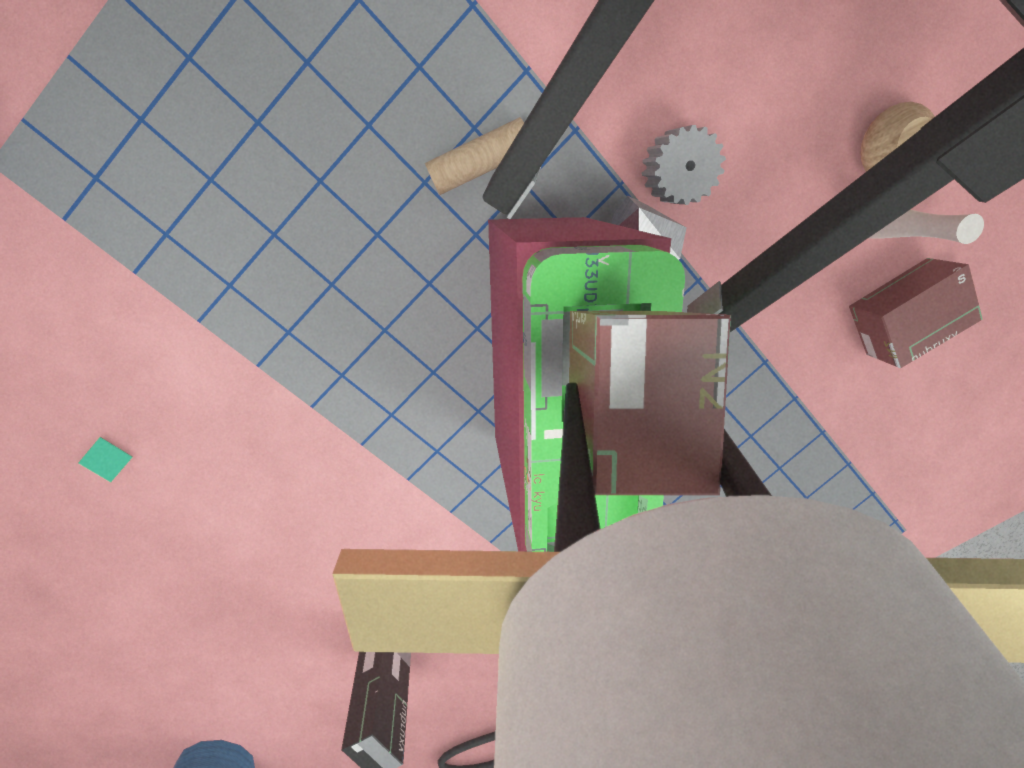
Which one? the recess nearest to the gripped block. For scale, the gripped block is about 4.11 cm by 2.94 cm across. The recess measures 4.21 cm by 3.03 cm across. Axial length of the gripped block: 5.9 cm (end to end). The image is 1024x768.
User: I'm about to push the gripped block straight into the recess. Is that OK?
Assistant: Not yet. Swing the gripped block's tail end 7° right and 12° down in the image, pivoting on its leading end. Then guide it straight in.
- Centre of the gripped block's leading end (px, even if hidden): (613, 373)
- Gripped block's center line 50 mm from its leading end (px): (650, 401)
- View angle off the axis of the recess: 25°
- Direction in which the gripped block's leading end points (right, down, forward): [0.00, -0.15, 0.99]

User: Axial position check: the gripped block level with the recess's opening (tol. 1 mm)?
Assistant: No
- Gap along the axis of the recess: 9.6 mm
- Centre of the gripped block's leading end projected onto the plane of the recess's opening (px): (604, 364)
